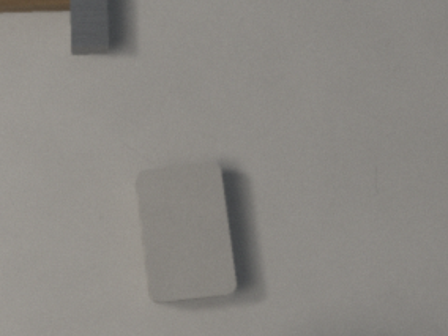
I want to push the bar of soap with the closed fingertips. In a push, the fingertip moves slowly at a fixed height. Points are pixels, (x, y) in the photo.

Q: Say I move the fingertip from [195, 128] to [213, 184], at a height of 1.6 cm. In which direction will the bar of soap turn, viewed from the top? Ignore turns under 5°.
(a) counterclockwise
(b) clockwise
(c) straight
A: b
